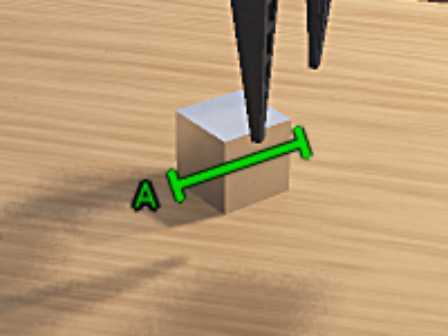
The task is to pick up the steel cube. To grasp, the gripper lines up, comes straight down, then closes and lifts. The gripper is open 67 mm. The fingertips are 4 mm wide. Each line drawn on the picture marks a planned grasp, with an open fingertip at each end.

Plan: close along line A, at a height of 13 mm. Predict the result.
It's held firmly, and lifts cleanly.
